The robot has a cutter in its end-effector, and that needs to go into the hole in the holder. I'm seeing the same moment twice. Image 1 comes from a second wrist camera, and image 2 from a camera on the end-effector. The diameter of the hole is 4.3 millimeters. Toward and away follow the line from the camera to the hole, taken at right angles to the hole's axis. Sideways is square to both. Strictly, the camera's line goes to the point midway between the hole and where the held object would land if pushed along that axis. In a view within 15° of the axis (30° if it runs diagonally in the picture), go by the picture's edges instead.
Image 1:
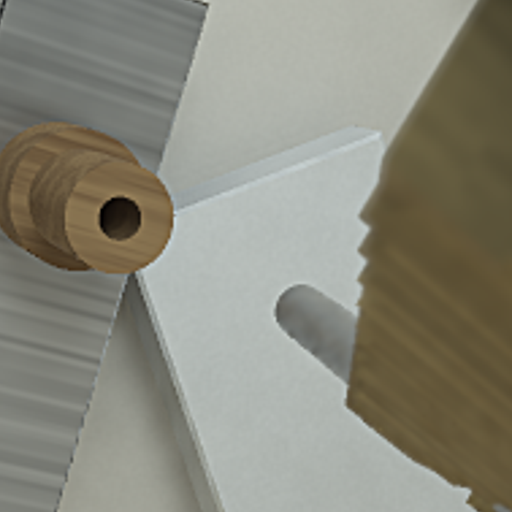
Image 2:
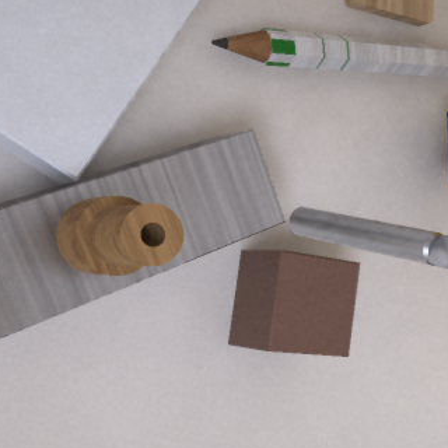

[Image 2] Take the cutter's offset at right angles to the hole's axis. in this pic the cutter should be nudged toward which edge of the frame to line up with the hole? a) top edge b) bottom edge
b
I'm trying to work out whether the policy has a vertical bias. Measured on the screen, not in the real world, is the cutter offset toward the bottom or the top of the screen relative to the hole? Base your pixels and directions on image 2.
Top
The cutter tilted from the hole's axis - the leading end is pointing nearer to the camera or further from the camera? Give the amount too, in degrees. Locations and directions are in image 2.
4° nearer
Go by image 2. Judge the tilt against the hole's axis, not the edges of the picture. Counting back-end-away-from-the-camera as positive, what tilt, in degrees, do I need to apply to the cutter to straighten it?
-4 degrees
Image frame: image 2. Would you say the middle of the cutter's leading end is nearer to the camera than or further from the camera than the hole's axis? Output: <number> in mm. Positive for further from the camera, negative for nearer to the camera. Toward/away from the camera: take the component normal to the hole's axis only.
0.4
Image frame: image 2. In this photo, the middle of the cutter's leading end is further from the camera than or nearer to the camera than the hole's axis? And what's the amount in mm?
0.4 mm further
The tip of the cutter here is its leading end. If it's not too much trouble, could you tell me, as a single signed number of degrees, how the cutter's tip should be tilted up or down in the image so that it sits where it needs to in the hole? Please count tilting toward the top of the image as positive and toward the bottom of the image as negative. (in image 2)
-9°
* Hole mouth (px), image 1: (120, 218)
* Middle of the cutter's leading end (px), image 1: (300, 310)
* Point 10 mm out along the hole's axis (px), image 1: (149, 231)
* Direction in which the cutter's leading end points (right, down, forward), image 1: [-0.23, -0.18, 0.96]
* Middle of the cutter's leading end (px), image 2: (299, 220)
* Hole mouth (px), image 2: (153, 234)
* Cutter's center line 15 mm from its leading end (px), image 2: (373, 236)
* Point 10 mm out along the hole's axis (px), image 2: (178, 233)
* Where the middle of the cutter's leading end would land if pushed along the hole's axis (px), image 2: (155, 227)
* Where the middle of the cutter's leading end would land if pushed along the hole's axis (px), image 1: (127, 229)
